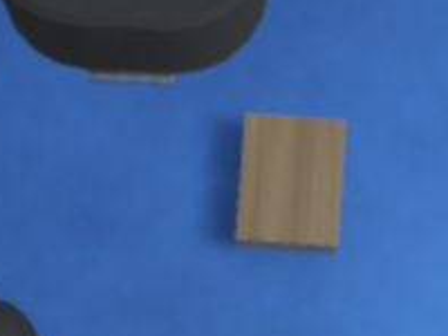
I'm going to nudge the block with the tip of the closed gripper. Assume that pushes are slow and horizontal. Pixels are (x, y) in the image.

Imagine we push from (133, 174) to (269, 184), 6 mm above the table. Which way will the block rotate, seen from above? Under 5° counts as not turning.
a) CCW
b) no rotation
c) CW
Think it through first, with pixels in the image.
In the image, it goes mostly right.
The center of mass is at (290, 184).
The push's line passes through the center of mass.
Pushing right, through the center of mass, slides it with almost no turn.
Answer: b
